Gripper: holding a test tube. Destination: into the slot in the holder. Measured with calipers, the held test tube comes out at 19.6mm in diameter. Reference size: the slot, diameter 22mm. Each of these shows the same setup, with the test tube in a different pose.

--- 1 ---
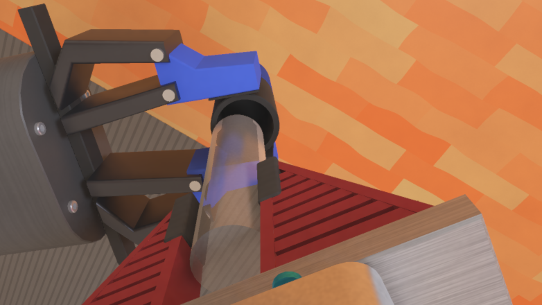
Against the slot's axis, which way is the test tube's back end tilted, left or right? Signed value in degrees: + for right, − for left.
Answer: 0
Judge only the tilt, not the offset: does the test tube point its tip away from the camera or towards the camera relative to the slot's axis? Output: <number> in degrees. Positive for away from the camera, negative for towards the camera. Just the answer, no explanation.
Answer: 0
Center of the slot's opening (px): (245, 126)
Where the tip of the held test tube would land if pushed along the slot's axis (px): (237, 136)
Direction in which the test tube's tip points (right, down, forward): [-0.01, -0.36, 0.93]

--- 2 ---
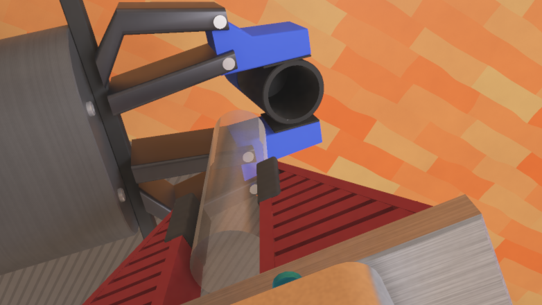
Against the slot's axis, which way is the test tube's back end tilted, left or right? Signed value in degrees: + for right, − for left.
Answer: -18
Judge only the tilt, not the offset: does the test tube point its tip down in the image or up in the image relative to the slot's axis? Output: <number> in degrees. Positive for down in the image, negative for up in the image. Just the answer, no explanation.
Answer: -4
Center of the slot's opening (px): (294, 92)
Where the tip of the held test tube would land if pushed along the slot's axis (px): (236, 129)
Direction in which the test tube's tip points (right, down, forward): [0.00, -0.40, 0.92]

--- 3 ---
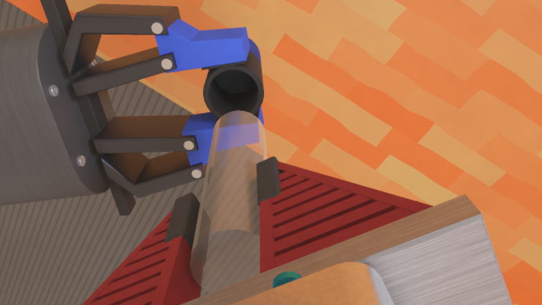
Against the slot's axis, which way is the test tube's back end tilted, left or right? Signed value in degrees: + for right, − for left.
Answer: 0
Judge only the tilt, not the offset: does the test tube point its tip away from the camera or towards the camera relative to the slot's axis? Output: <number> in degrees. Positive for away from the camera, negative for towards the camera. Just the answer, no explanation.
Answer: 0
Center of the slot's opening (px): (233, 94)
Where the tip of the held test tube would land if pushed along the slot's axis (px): (240, 107)
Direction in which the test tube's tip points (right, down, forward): [0.00, -0.39, 0.92]

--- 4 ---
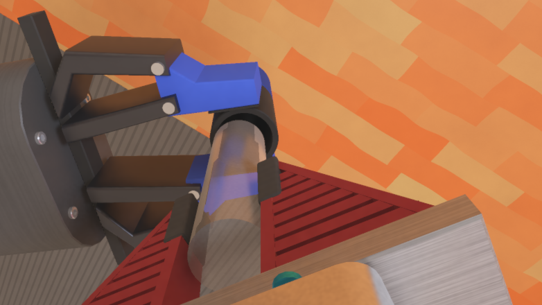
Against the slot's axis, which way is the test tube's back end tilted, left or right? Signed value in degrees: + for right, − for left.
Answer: 0
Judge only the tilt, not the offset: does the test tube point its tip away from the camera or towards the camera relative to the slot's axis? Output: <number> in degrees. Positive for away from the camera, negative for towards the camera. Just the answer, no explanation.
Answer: 6
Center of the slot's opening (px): (244, 139)
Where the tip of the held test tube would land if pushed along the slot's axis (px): (239, 142)
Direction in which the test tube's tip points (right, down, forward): [0.00, -0.31, 0.95]

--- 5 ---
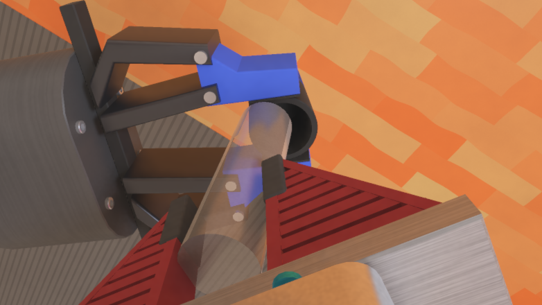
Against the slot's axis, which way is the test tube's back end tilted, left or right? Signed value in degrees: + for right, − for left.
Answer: -11
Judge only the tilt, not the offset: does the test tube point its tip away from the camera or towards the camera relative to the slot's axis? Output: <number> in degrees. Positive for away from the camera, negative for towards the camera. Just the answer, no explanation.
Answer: -2
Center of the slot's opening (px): (283, 129)
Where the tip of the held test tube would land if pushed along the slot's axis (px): (265, 122)
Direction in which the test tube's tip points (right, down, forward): [0.18, -0.45, 0.87]

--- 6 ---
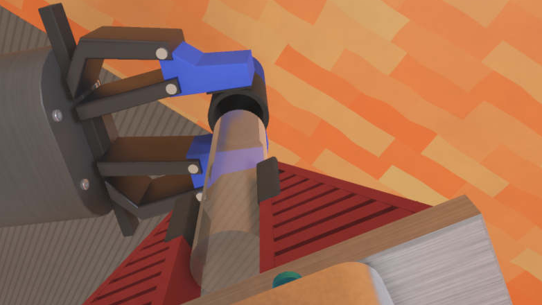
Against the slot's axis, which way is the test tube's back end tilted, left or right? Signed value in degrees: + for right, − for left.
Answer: 0
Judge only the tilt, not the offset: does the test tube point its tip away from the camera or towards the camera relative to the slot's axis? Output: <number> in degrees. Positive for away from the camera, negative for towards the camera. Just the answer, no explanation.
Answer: 0
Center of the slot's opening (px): (238, 118)
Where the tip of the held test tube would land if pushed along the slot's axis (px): (240, 111)
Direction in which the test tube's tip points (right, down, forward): [0.00, -0.40, 0.92]

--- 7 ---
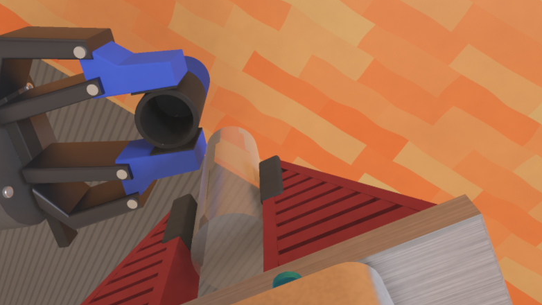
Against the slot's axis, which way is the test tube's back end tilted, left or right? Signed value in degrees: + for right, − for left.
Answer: 0
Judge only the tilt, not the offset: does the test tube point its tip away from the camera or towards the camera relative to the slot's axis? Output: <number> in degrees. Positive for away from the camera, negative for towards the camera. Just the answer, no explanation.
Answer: 7
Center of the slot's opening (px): (166, 120)
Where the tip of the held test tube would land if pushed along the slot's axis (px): (232, 134)
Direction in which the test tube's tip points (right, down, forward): [-0.05, -0.26, 0.96]

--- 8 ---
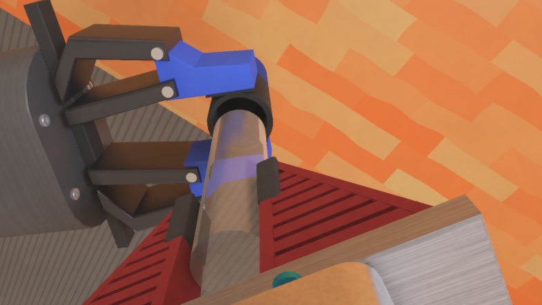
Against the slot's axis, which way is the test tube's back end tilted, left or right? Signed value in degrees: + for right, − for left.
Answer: 0
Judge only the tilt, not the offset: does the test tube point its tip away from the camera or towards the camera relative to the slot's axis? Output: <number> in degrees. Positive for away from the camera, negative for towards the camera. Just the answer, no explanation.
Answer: 0
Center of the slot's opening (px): (240, 123)
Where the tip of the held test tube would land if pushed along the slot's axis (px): (240, 123)
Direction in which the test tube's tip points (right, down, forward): [0.00, -0.40, 0.92]
